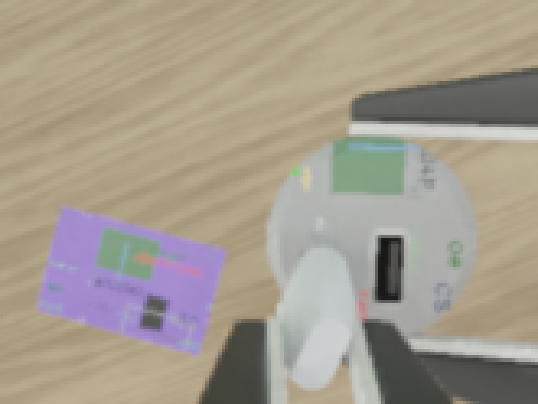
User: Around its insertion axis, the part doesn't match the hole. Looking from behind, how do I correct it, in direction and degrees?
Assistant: Counter-clockwise by 22°
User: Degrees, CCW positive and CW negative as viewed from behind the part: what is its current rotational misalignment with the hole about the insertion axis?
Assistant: -22°
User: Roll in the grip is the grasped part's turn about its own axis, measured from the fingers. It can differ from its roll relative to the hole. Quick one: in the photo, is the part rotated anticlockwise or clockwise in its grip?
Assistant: It's rotated clockwise in its grip.
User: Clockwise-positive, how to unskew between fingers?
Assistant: -22°
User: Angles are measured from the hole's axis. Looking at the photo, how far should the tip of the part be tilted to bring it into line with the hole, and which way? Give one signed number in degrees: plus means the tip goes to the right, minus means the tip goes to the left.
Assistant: 8°
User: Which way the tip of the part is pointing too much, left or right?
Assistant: It points too much to the left.
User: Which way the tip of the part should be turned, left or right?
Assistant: It should be turned to the right.
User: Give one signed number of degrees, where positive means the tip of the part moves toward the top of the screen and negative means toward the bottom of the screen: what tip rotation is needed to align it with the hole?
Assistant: -13
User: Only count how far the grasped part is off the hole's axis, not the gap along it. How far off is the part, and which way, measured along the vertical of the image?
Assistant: 1.4 mm toward the top
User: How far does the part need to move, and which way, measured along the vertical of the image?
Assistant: 1.4 mm toward the bottom
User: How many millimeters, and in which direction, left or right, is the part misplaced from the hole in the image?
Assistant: 14.8 mm, left
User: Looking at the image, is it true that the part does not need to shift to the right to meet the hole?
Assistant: No
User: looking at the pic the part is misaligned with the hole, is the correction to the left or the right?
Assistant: to the right
